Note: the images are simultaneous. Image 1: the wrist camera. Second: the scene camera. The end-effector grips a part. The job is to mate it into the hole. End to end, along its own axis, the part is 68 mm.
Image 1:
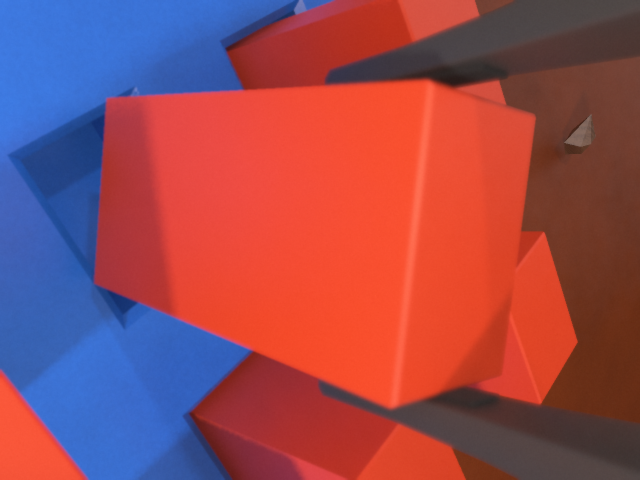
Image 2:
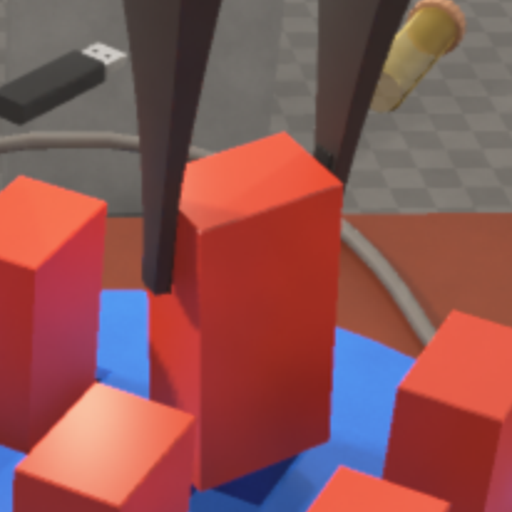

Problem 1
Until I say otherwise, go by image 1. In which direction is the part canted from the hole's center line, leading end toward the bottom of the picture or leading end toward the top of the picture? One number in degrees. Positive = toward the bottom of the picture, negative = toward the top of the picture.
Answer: -6.5

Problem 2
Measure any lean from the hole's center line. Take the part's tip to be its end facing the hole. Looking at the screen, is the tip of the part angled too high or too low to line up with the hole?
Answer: Too high

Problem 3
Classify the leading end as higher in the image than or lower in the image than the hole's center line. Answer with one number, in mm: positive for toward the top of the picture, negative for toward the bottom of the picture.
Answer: 2.2

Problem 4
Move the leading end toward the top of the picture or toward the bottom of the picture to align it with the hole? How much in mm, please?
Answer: 2.2 mm down

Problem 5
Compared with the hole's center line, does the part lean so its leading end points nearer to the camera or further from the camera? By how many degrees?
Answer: 1.2° nearer

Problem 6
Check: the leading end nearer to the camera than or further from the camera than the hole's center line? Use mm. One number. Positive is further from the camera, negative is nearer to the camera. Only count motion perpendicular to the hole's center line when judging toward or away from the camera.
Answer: 1.5

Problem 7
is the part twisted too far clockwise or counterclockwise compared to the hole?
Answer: clockwise

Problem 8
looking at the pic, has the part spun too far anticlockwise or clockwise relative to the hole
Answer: clockwise
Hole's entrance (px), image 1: (130, 208)
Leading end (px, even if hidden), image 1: (154, 195)
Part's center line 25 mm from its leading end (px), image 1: (235, 208)
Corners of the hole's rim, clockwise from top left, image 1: (24, 159), (132, 99), (214, 246), (127, 315)
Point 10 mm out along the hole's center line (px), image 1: (155, 207)
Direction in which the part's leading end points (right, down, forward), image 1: [-0.70, -0.14, 0.70]
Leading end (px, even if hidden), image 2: (239, 439)
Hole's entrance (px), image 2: (224, 465)
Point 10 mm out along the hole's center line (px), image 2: (228, 428)
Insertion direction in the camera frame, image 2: [-0.06, 0.81, 0.59]
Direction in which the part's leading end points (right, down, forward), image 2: [0.02, 0.76, 0.65]
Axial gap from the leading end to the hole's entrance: 7.3 mm
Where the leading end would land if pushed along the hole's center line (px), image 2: (236, 465)
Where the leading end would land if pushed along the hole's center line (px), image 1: (136, 196)
